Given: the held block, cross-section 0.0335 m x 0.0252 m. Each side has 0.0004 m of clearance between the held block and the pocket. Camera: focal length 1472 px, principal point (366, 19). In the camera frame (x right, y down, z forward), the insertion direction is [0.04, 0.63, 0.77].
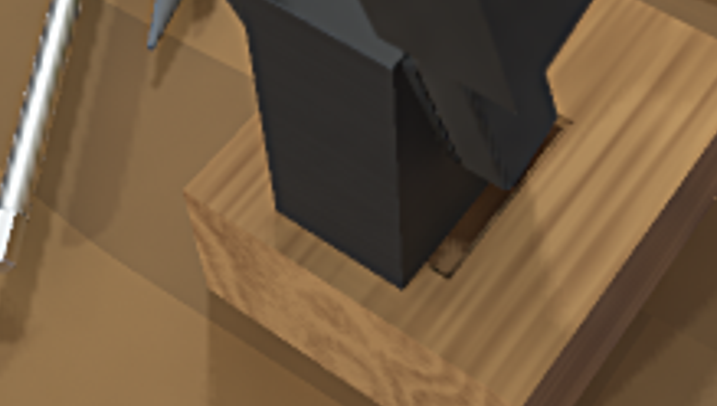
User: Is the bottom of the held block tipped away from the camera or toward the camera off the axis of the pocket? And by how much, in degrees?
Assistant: 0.0°

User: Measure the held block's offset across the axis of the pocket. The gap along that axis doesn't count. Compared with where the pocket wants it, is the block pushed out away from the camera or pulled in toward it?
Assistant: Pulled in

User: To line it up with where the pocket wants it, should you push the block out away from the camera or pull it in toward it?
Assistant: Push out

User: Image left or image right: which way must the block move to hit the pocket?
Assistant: Image right

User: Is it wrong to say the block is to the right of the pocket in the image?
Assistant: Yes

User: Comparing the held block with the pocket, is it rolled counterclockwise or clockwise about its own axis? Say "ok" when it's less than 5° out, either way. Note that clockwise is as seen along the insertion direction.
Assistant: ok

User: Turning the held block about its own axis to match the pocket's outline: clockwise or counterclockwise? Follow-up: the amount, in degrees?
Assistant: 0.0°

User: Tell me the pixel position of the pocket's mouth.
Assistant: (441, 155)

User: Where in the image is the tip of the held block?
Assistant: (399, 177)

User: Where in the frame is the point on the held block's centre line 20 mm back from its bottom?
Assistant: (396, 105)

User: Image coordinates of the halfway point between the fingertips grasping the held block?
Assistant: (402, 78)

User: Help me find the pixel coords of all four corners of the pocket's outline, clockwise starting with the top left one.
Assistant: (436, 53), (563, 123), (447, 270), (315, 189)

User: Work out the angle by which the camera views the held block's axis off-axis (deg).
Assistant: 33.2°

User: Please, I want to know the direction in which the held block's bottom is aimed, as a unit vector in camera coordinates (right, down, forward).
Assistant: [0.04, 0.63, 0.77]

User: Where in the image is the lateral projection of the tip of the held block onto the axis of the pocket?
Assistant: (441, 155)

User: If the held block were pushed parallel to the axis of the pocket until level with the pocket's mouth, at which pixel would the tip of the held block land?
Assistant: (399, 178)
